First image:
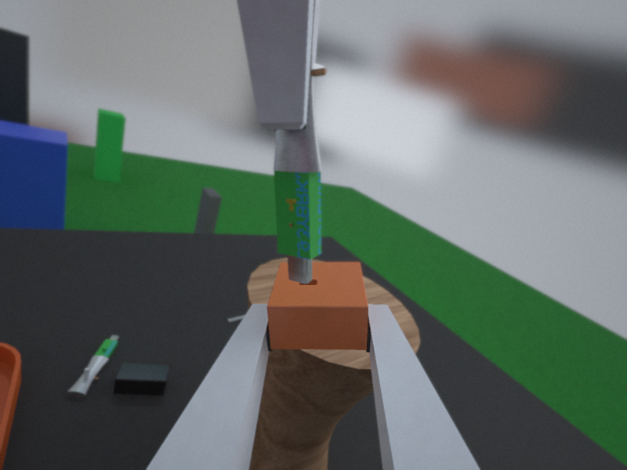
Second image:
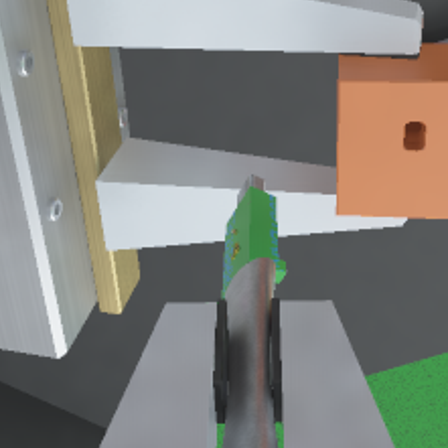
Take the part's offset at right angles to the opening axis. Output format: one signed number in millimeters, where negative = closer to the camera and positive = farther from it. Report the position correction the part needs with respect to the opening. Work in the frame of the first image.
28.3
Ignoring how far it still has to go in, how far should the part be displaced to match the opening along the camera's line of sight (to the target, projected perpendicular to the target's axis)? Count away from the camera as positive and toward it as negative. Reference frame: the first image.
+28.3 mm
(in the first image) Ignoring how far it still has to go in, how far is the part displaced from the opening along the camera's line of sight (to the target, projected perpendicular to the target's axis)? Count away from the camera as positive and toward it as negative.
-28.3 mm
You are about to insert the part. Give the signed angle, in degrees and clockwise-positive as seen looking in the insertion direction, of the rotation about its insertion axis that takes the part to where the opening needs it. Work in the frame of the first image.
-30°
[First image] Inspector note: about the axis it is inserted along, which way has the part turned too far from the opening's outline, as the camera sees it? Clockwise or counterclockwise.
clockwise
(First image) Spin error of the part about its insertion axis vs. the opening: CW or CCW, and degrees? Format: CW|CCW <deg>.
CW 30
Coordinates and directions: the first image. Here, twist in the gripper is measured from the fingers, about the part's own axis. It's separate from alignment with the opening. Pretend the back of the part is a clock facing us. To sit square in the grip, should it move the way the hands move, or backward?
It should move backward, 30°.
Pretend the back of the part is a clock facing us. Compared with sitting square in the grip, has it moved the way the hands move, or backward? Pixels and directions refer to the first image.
It has moved the way the hands move, 30°.
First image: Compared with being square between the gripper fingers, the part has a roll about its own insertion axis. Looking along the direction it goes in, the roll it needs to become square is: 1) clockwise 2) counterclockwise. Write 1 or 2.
2
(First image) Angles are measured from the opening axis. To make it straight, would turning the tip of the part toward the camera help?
No
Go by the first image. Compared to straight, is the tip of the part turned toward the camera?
Yes
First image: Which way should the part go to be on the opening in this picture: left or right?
right
